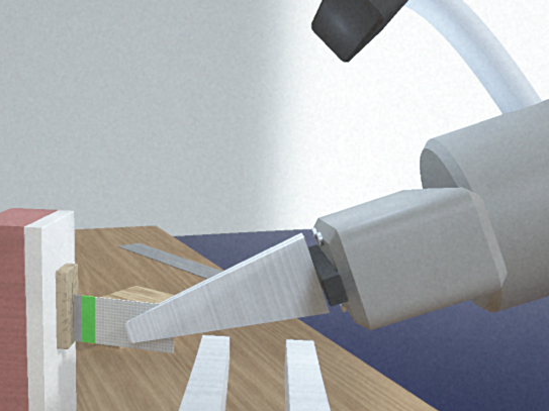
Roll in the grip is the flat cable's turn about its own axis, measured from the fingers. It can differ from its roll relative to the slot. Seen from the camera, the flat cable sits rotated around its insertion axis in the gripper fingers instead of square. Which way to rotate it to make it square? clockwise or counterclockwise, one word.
clockwise
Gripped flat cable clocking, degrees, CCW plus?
+7°
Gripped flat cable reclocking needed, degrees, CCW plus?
-7°
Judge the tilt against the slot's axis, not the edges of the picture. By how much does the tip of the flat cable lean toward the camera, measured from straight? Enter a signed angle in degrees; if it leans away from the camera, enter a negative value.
-8°
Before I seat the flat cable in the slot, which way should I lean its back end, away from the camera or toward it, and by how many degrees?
Away from the camera, by 8 degrees.
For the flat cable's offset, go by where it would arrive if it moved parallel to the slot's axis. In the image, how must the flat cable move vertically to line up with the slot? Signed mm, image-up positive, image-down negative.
+4.8 mm
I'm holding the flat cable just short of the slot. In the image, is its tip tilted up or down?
Up
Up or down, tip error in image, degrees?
Up 3°
